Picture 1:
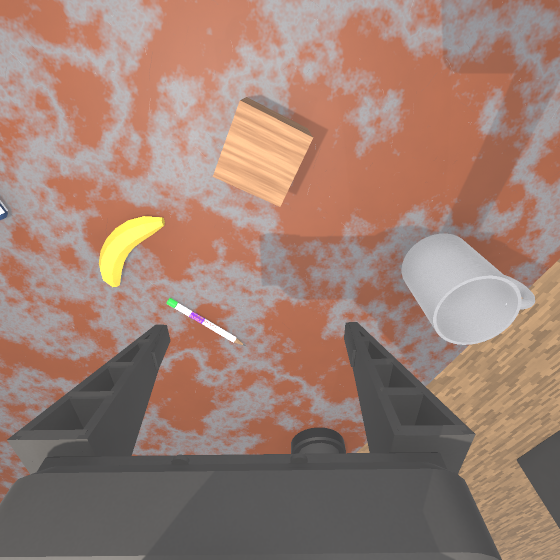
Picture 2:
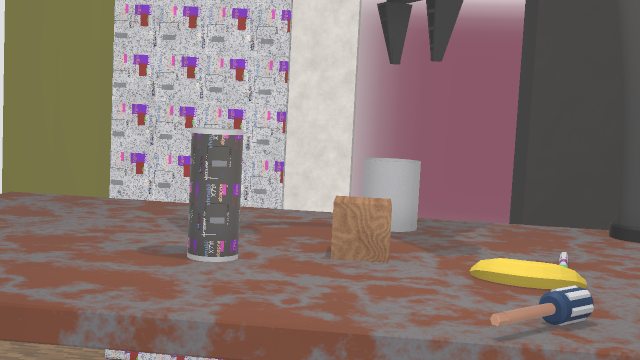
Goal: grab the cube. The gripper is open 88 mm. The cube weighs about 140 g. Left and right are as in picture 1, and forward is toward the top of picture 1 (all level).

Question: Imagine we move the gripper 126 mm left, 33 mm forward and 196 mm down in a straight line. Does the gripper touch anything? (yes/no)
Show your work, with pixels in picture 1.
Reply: Path of the gripper's tip: (256, 331) to (134, 172)
Height above the table: 216 mm to 20 mm
Nothing is in the way.
Answer: no
